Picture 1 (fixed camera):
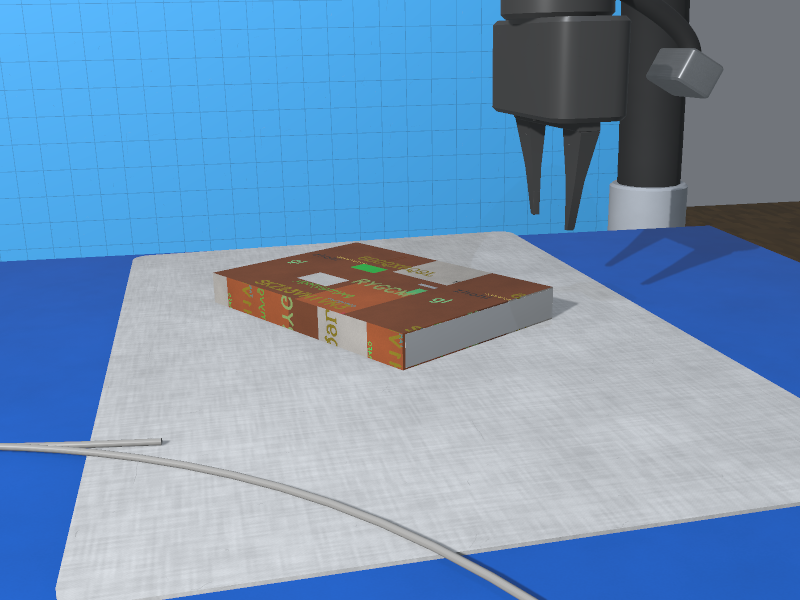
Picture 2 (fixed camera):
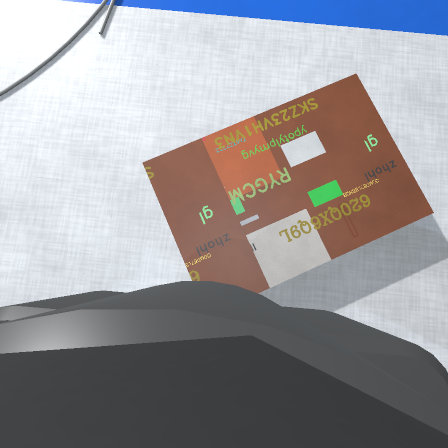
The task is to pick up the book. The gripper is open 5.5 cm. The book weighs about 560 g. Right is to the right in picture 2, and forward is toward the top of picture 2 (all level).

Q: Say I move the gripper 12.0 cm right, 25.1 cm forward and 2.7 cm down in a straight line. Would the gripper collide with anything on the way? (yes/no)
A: no
